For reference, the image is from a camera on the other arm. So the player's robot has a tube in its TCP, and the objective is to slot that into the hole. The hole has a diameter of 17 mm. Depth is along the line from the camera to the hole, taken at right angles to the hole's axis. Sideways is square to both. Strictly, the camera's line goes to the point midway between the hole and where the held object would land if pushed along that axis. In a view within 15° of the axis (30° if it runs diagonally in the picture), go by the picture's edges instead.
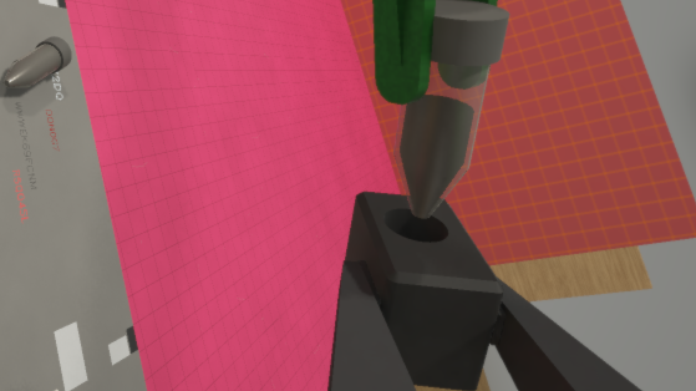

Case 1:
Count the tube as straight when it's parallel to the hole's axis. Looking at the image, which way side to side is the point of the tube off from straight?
Right
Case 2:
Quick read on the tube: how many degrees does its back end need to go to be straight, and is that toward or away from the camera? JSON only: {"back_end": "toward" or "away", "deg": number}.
{"back_end": "away", "deg": 3}
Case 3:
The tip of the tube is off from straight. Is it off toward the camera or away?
away
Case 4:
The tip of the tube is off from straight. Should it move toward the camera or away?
toward
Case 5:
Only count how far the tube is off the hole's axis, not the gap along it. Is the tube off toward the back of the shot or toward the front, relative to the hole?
Toward the front
